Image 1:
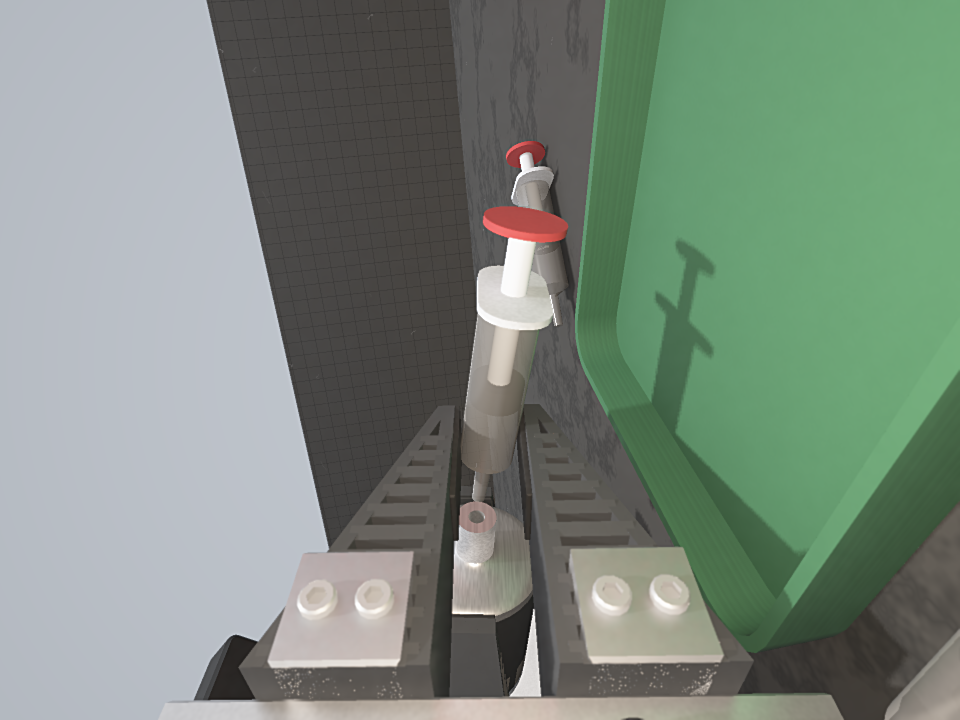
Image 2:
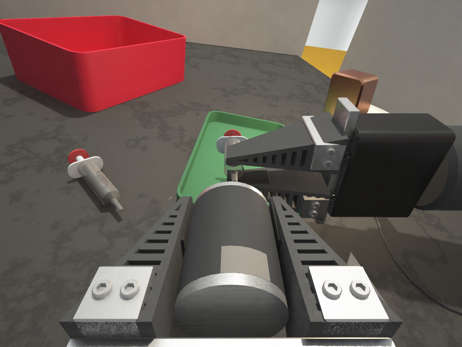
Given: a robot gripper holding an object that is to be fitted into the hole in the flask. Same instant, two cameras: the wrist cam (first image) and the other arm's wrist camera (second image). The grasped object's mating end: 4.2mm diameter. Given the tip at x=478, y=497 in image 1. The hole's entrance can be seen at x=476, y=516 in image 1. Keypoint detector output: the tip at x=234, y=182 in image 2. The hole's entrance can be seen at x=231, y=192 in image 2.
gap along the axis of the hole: 10.2 mm
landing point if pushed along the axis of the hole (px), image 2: x=234, y=192
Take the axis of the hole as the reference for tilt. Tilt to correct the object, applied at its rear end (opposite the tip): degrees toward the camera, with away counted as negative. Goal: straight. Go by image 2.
4°
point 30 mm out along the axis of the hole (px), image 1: x=481, y=434
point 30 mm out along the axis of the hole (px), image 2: x=231, y=165
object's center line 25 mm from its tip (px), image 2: x=233, y=164
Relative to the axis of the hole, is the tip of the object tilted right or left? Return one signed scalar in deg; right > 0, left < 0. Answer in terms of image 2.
1
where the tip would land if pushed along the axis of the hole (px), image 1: x=477, y=523
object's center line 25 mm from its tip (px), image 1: x=491, y=424
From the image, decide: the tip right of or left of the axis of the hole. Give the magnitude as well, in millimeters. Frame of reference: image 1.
0.2 mm right
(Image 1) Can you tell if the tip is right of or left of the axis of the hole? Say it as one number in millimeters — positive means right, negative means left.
0.2
